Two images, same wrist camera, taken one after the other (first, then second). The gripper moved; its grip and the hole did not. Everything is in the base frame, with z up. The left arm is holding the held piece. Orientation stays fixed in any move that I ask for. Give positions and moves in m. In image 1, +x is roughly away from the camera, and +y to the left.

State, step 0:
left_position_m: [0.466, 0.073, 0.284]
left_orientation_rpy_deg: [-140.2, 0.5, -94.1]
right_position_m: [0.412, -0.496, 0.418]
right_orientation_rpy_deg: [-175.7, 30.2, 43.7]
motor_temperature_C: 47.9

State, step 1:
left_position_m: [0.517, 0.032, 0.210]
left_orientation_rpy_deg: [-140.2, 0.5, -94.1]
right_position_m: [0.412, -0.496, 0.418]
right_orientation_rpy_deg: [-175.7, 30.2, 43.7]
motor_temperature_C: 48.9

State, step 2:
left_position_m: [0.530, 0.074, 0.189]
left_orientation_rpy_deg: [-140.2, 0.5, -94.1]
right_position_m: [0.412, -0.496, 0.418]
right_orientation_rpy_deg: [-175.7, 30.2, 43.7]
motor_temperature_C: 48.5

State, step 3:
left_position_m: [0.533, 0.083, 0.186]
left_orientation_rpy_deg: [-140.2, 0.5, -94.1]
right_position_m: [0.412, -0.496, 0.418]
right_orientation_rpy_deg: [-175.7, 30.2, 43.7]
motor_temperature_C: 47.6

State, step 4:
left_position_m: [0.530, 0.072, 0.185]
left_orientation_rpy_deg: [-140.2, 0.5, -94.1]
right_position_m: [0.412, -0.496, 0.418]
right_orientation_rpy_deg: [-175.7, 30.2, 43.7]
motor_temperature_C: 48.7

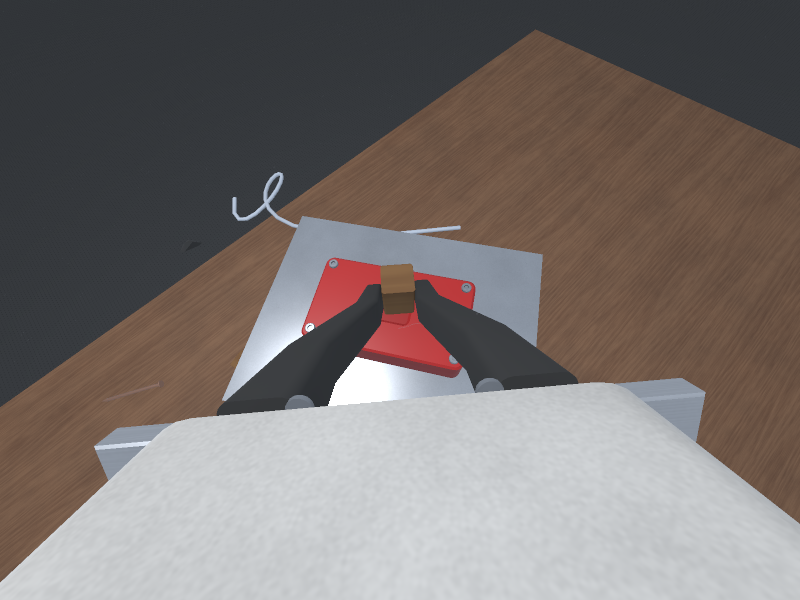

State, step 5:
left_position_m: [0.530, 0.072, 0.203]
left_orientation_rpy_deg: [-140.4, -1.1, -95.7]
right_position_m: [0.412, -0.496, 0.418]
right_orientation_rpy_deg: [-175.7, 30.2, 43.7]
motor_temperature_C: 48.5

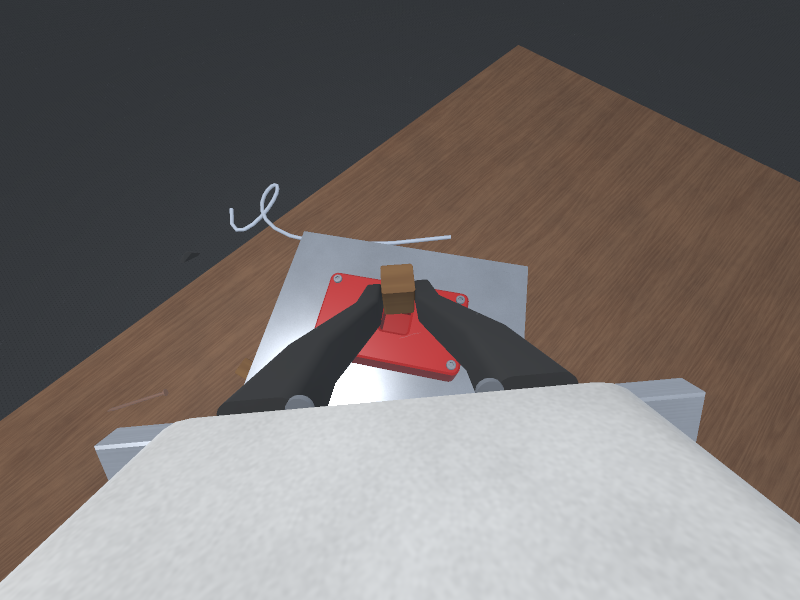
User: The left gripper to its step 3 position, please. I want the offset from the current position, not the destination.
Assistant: [0.003, 0.011, -0.017]

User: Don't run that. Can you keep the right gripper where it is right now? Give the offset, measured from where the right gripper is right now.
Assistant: [0.000, 0.000, 0.000]
